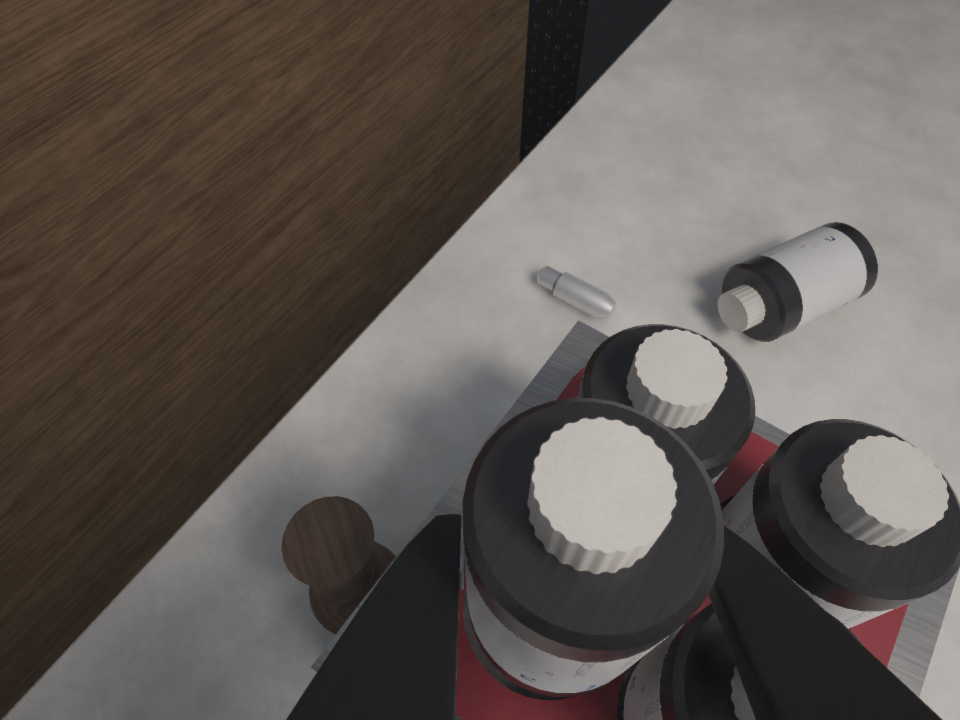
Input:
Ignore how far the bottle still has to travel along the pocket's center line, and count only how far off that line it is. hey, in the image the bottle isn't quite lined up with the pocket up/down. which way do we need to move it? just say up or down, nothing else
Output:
up
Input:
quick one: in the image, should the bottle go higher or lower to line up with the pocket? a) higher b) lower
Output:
a
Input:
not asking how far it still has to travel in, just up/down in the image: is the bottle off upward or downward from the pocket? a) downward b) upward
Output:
a
